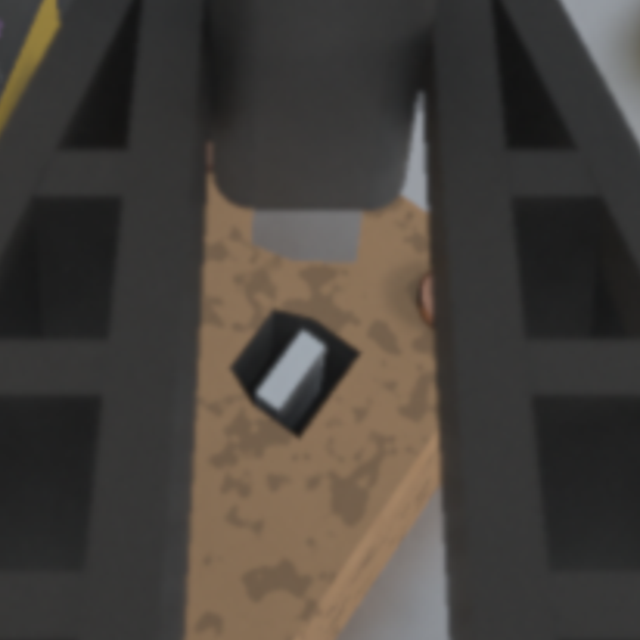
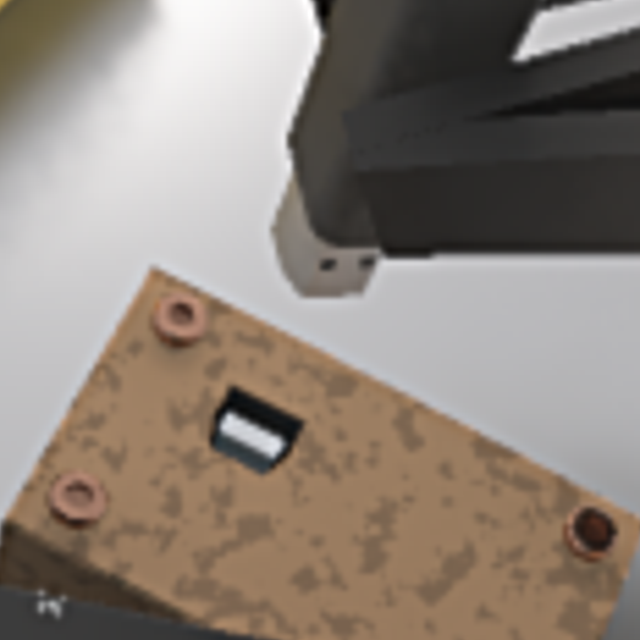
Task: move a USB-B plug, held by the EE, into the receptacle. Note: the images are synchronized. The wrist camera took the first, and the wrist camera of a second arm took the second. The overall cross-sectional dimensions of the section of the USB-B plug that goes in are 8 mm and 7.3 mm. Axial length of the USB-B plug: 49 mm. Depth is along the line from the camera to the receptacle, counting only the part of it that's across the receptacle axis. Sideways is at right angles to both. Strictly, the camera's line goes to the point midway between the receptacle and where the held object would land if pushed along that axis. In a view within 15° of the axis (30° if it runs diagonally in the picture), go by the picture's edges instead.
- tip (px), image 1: (304,208)
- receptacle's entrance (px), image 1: (291,366)
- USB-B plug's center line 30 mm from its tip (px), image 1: (318,19)
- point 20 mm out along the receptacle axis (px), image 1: (297,277)
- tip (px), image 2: (322,263)
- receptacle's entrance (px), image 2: (253,431)
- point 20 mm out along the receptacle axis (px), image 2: (297,333)
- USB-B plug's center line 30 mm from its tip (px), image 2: (415,47)
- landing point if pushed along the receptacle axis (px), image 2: (247,431)
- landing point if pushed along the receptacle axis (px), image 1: (292,359)

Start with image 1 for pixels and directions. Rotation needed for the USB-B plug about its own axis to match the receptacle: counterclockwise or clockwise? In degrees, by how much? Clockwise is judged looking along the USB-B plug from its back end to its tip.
clockwise, 35.6°

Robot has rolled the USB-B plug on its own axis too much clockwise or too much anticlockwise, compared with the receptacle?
anticlockwise

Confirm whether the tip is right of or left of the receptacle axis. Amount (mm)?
right, 0.1 mm

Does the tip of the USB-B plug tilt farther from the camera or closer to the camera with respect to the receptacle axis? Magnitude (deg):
0.0°

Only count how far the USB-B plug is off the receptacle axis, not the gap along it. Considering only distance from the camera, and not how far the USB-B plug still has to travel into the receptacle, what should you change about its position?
Move it closer to the camera

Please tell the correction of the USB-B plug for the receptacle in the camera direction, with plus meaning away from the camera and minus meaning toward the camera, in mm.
-0.6 mm

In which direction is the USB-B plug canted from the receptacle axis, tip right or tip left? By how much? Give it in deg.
0.0°

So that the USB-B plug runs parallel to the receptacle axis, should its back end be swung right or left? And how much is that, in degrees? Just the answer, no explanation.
0.0°
